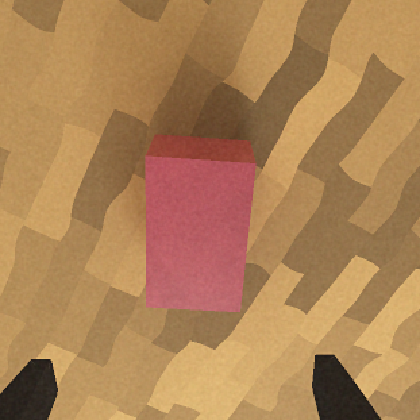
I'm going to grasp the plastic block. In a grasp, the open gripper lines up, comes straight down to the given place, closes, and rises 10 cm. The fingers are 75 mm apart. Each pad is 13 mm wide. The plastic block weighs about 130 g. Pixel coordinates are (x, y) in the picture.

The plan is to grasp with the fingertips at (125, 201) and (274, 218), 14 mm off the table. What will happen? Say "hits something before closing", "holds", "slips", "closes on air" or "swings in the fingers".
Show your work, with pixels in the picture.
Way in: clear.
The fingers overlap it by 27 mm from their tips.
Width at the pads: 47 mm
Once gripped, the pads press on it head-on.
Weight: about 130 g
Center of mass: (198, 224), 5 mm horizontally from the middle of where it's gripped
The pads can hold that.
Answer: holds
